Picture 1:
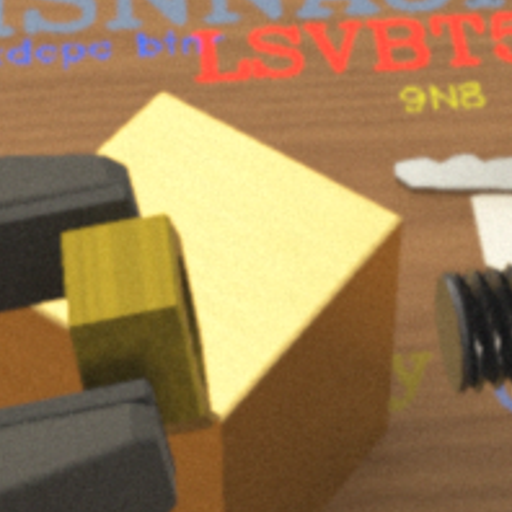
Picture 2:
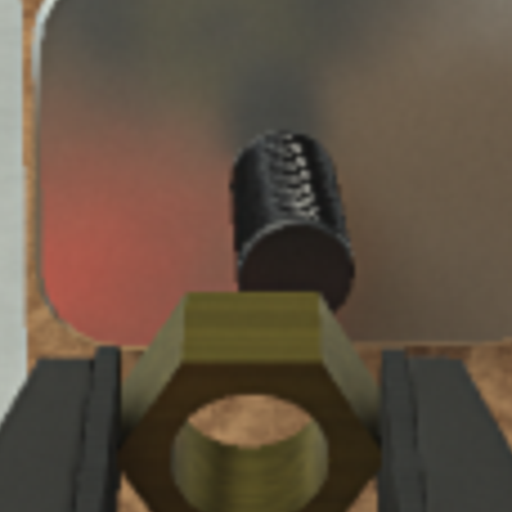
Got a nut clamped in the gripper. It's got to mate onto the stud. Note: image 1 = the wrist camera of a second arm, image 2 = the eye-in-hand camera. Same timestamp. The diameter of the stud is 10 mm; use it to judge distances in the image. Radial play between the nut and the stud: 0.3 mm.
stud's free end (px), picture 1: (448, 333)
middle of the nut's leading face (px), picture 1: (192, 320)
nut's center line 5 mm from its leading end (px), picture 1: (130, 333)
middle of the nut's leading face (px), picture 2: (250, 385)
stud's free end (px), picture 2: (296, 275)
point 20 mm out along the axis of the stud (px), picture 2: (311, 390)
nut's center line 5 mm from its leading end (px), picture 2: (250, 428)
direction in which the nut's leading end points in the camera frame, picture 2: [-0.06, -0.40, 0.91]
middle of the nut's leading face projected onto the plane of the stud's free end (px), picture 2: (242, 271)
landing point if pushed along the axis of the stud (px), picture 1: (436, 287)

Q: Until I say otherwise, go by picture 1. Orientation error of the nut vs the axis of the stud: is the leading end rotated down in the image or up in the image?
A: up

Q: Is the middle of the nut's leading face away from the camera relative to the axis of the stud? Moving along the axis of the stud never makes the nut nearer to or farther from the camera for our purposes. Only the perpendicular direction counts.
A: yes

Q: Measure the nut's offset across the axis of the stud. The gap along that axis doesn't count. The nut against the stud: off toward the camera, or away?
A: away

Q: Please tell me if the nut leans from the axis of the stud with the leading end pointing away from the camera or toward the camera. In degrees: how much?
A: 8° toward

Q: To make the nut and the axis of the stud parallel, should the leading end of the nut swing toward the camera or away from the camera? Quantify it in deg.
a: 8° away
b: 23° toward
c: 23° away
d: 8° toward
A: a

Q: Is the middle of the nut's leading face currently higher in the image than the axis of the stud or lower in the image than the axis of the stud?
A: higher

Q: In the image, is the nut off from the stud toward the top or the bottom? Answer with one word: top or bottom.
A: top

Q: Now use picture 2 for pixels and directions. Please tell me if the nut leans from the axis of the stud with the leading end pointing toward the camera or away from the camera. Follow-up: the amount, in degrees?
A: 8° toward

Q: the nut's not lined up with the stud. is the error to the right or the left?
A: to the left

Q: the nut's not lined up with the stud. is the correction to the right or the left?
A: to the right
